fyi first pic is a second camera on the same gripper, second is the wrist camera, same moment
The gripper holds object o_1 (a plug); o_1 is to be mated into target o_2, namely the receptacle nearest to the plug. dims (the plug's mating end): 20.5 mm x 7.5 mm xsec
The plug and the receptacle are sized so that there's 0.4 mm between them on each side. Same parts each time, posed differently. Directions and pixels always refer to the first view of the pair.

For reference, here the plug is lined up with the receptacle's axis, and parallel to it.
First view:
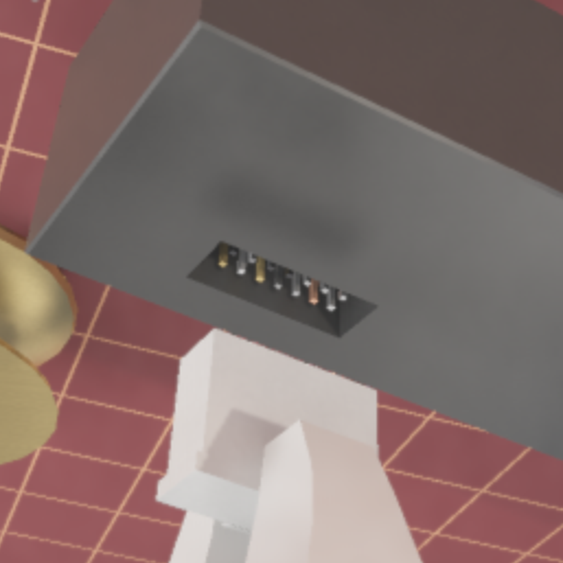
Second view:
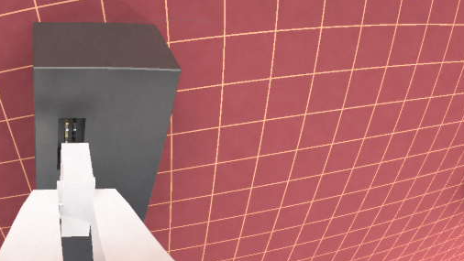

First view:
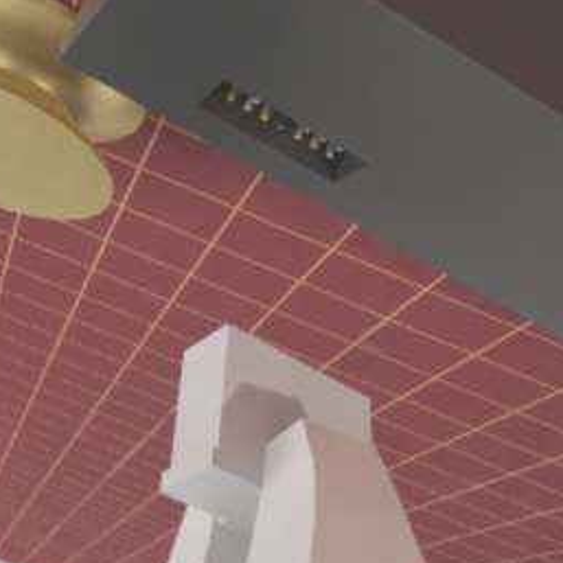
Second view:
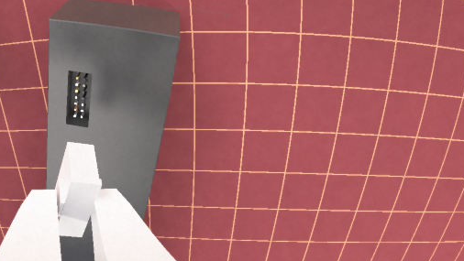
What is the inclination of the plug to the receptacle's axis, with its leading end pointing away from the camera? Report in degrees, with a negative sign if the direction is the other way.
+14

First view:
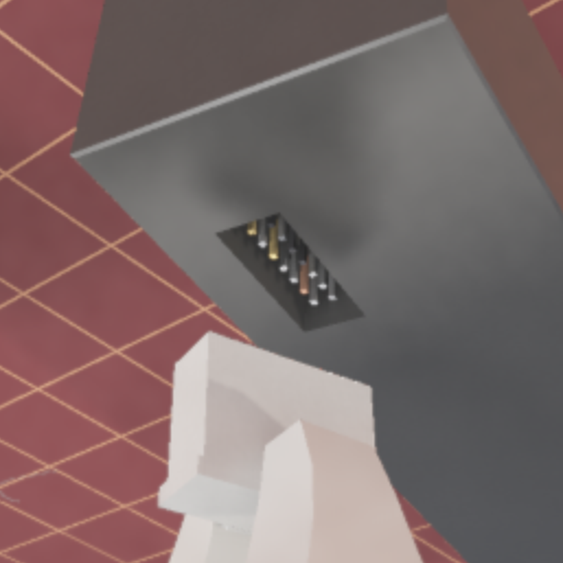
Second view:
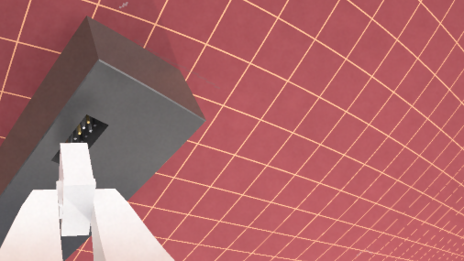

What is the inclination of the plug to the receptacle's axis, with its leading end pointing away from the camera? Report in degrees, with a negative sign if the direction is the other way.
0

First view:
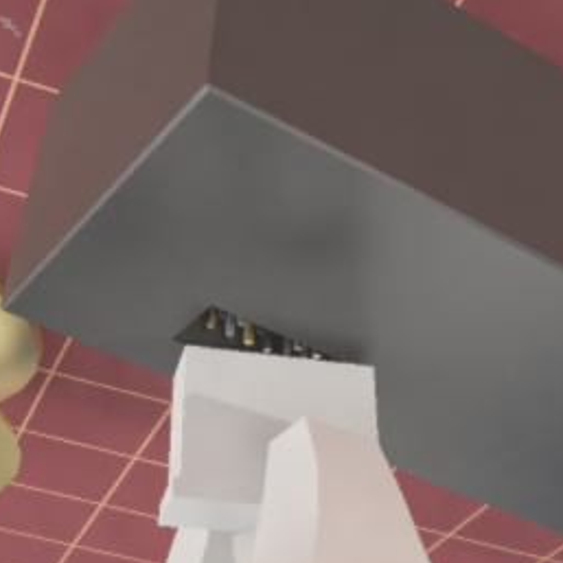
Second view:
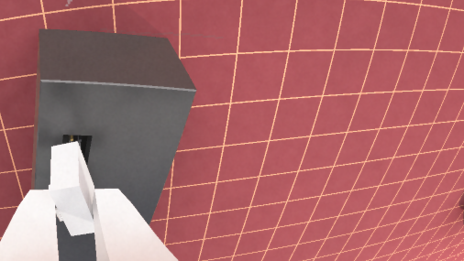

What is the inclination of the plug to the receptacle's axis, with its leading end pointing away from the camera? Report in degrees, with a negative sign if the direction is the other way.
-5

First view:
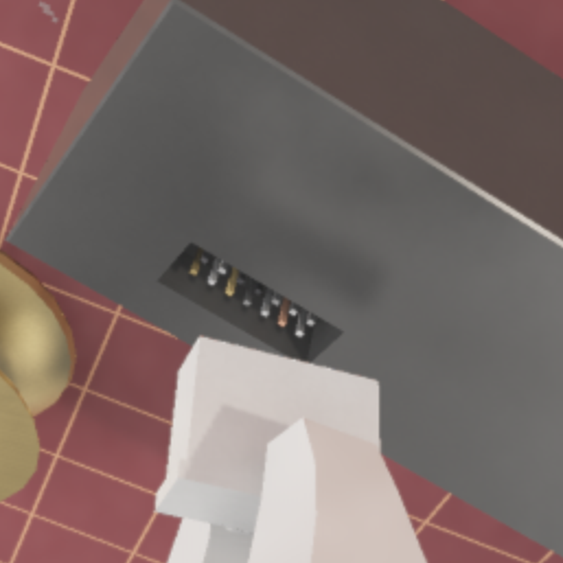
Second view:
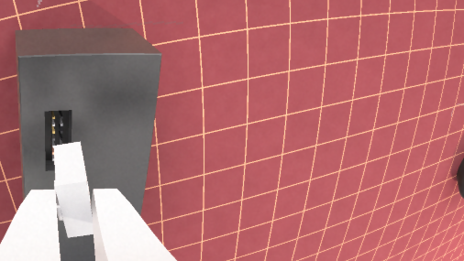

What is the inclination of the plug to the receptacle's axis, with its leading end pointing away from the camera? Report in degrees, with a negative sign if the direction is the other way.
-8

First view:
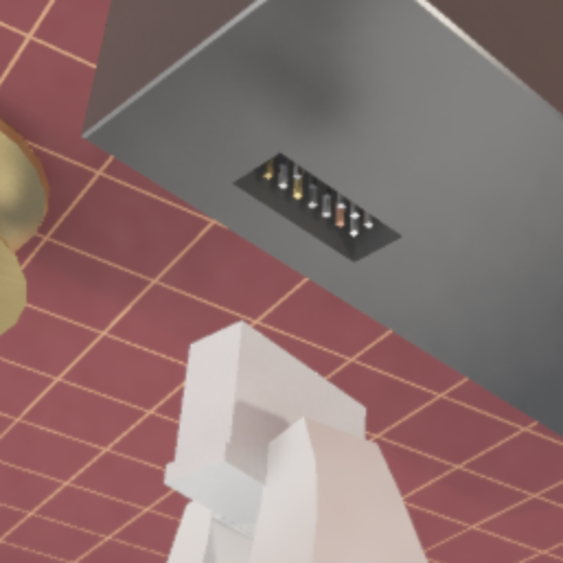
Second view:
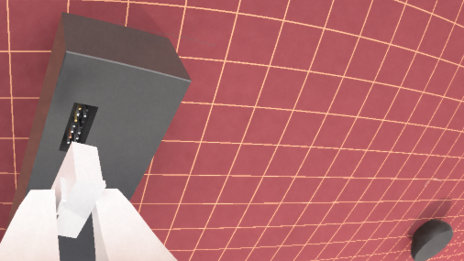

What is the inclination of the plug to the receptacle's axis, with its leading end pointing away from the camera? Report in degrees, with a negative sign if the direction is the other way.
+2
